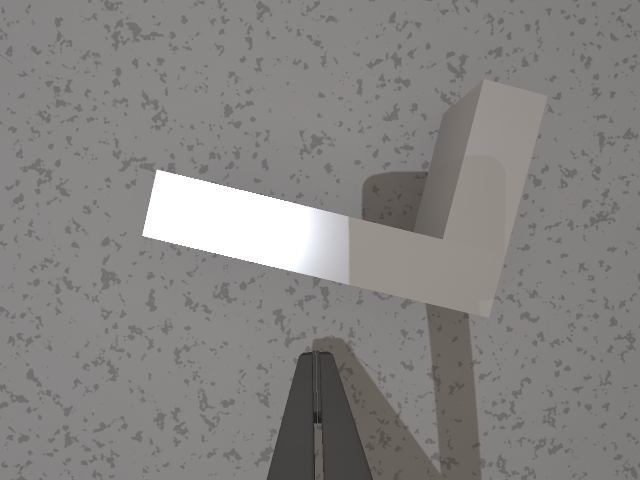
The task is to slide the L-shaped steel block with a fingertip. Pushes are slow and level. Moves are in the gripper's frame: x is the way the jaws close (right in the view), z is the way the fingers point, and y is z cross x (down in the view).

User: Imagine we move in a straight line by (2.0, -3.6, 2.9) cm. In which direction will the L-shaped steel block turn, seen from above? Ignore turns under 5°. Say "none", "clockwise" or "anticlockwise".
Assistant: none

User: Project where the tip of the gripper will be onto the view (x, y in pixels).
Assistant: (364, 235)

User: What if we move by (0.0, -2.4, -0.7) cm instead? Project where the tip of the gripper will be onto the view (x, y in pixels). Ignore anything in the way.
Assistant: (315, 341)
